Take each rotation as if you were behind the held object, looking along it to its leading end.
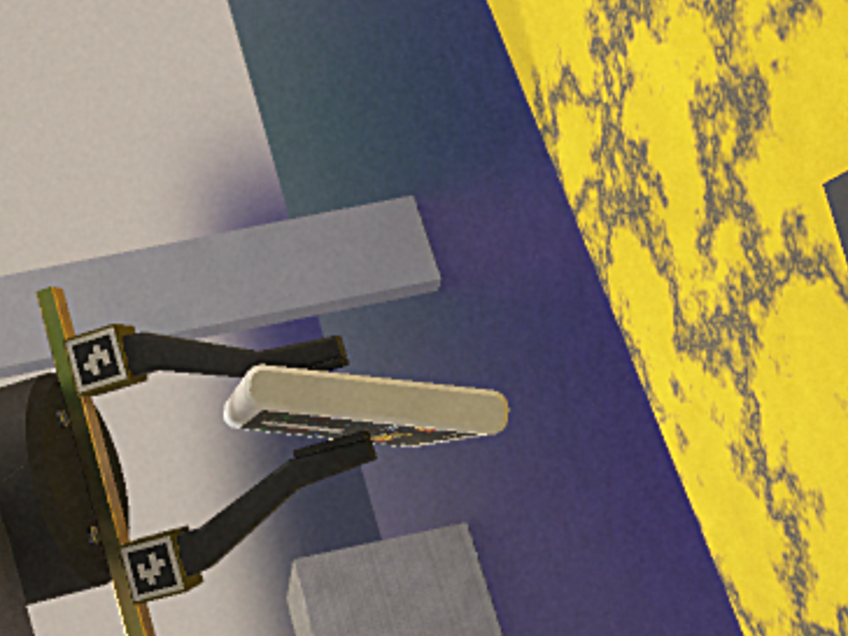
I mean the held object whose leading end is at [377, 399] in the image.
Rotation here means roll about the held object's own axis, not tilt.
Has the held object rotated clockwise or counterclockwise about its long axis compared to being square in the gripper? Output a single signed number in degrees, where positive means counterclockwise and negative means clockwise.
22
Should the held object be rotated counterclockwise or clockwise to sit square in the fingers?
clockwise
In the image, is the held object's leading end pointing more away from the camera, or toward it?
toward
